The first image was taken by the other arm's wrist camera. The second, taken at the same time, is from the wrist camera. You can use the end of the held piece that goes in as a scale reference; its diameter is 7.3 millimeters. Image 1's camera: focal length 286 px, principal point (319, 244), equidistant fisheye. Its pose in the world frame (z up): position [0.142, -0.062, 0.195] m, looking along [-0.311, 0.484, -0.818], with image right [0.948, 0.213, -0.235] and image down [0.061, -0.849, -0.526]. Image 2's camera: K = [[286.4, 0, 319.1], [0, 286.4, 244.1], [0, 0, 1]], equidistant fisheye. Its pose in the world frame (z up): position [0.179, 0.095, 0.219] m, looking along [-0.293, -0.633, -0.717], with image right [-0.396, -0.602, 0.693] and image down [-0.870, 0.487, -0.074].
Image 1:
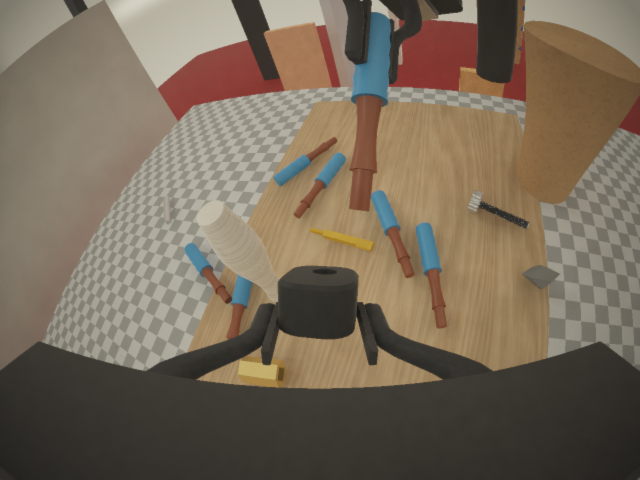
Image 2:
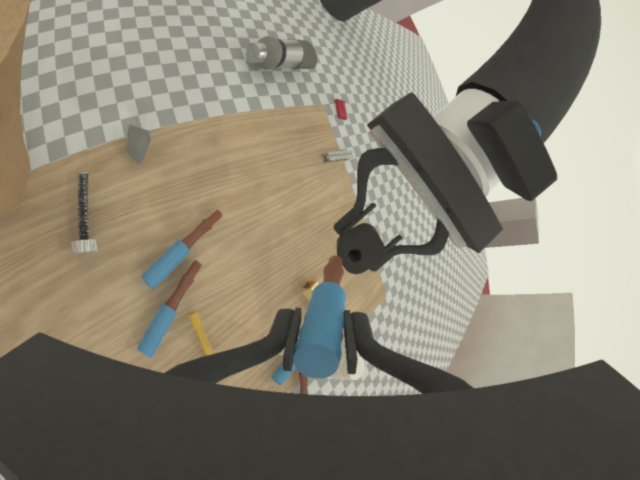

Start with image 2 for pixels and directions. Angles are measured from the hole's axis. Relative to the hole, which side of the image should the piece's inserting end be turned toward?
Left
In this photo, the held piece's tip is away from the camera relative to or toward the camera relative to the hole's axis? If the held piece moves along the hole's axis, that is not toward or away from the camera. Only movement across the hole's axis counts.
Toward
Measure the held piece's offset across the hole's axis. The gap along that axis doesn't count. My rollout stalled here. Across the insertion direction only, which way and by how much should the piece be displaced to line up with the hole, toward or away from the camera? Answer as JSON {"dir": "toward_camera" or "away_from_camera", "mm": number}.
{"dir": "away_from_camera", "mm": 6.5}
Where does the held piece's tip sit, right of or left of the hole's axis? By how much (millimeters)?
Left, 11.3 mm
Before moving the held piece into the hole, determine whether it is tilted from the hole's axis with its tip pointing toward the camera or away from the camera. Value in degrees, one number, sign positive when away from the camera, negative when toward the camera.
+3
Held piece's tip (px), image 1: (359, 210)
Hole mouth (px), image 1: (325, 271)
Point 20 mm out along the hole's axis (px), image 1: (326, 211)
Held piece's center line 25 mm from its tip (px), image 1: (365, 141)
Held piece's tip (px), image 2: (335, 261)
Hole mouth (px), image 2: (354, 255)
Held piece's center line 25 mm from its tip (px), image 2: (331, 281)
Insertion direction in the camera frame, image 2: [0.04, -0.33, 0.94]
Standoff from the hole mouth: 20.8 mm
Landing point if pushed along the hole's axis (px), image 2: (334, 248)
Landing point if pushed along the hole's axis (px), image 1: (357, 268)
